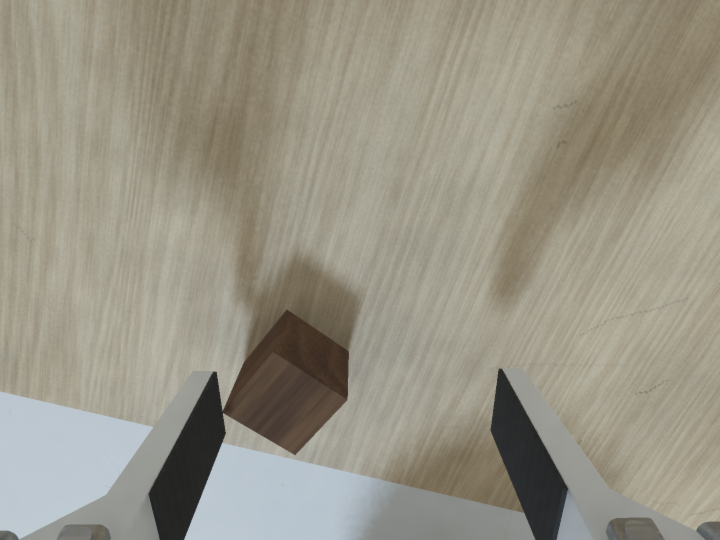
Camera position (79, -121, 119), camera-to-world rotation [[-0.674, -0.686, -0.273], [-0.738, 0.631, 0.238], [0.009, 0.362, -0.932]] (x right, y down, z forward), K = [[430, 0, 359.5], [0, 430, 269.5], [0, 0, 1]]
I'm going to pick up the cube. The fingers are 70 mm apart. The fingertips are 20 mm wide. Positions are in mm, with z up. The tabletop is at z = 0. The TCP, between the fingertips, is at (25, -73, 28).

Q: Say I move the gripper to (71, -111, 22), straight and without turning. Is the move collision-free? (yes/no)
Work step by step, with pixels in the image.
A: Path of the gripper's tip: (358, 401) to (343, 161)
Height above the table: 28 mm to 22 mm
Nothing is in the way.
Answer: yes

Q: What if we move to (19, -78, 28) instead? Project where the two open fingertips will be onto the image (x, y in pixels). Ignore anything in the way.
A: (254, 406) and (525, 403)

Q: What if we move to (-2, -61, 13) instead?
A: (276, 446) and (499, 443)

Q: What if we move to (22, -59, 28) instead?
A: (197, 439) and (459, 436)

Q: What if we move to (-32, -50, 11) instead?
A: (320, 507) and (523, 505)

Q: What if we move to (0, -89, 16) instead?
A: (335, 397) and (576, 395)

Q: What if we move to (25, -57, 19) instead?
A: (193, 414) and (438, 411)
